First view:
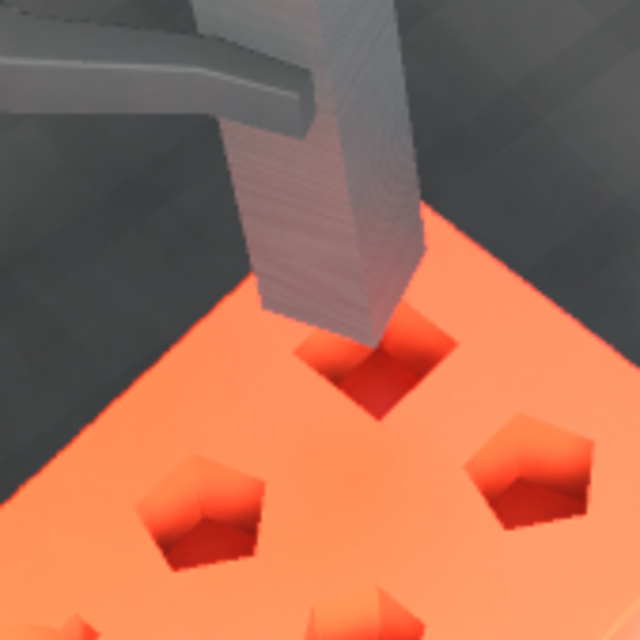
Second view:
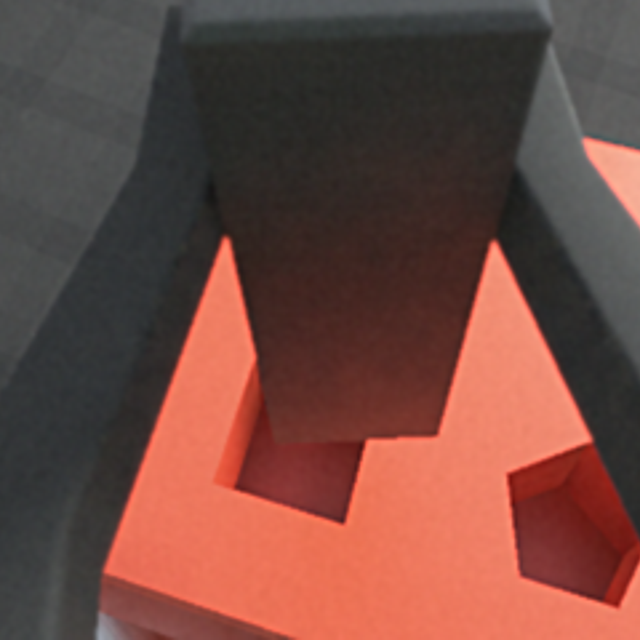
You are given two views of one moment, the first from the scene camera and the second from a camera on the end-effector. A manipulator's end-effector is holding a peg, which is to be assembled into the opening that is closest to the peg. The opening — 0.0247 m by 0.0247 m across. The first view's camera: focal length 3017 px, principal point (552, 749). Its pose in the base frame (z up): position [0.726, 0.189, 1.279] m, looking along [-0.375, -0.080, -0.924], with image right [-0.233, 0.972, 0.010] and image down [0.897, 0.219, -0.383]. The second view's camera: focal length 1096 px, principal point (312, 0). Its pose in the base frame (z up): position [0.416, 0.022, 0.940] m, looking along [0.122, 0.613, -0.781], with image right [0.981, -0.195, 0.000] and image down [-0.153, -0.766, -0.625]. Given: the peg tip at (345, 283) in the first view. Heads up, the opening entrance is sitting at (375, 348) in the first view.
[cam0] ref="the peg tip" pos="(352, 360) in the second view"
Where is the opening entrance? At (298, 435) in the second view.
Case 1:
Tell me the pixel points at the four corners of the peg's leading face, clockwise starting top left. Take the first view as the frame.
(317, 221), (421, 256), (373, 346), (268, 310)
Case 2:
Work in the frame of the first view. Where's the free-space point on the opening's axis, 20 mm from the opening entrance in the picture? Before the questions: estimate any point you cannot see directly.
(371, 297)
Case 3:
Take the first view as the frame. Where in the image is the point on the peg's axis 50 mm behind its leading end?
(316, 123)
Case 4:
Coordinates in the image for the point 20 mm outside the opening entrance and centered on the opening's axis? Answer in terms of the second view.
(297, 398)
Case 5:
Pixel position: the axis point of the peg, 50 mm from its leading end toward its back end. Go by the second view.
(353, 234)
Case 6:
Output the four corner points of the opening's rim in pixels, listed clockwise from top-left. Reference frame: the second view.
(255, 353), (380, 390), (345, 526), (212, 483)
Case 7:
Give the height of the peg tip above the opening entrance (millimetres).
38.6 mm
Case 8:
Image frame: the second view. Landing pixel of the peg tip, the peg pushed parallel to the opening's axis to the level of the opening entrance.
(346, 437)
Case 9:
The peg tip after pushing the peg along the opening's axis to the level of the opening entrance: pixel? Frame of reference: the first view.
(355, 381)
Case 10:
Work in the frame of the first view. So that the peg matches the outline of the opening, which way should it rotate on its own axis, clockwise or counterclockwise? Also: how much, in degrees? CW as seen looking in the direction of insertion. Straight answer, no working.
Clockwise, 18°
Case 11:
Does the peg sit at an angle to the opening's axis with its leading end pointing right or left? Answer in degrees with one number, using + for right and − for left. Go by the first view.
3
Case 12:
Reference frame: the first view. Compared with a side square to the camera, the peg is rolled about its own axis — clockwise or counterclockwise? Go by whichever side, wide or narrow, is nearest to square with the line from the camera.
Clockwise
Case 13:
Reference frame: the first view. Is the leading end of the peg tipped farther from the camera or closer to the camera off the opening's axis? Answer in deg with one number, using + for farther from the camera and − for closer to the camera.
-3
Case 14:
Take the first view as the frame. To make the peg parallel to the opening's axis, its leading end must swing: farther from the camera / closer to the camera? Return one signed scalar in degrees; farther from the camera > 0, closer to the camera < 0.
3
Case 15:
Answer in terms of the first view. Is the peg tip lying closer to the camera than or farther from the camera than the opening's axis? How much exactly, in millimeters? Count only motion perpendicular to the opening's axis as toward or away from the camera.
Closer, 7.4 mm
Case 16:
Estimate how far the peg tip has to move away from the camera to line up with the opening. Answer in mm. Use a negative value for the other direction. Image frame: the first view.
7.4
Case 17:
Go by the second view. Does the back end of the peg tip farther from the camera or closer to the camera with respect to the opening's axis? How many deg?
Closer, 4°
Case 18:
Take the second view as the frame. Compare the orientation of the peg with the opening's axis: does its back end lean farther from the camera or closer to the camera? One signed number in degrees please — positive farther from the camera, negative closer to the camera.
-4
